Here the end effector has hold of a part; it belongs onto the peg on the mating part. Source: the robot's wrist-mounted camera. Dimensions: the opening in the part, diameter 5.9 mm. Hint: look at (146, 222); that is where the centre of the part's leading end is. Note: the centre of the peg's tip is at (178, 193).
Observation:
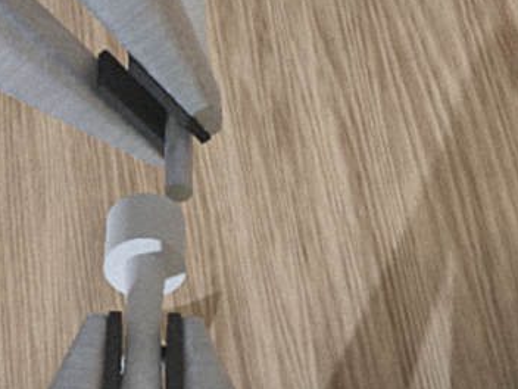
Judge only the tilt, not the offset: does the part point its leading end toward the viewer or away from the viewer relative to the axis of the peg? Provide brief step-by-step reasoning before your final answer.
If it were straight, the part would be seen about 46° from end-on
It's seen about 42° from end-on
Its rear end leans 46 - 42 = 4° toward the viewer, so its leading end points away from the viewer
=> Away

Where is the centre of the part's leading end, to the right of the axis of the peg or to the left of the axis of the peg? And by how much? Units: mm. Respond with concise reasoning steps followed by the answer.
Leading end at (146, 222), peg at (178, 193)
Gap along the axis ≈ 5.3 mm
Pushed straight on, it lands at (146, 202)
Its miss has a component of 31.8 px to the left
Scale that way ≈ 5.2 px/mm
Offset = 31.8 / 5.2 = 6.1 mm
=> Left, 6.1 mm

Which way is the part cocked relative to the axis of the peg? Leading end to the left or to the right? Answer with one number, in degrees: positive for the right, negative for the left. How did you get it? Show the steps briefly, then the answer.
Leading end at (146, 222)
30 mm back along its center line: (143, 344)
If it were straight, that would be at (142, 352)
The difference has a component of 0.2 px to the right
At about 5.85 px/mm, that's 0.2 / 5.85 = 0.0 mm
Its rear end leans asin(0.0 / 30) = 0° that way
=> 0
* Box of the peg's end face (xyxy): [164, 182, 193, 203]
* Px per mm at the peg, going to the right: 5.2
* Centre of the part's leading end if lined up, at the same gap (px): (178, 213)
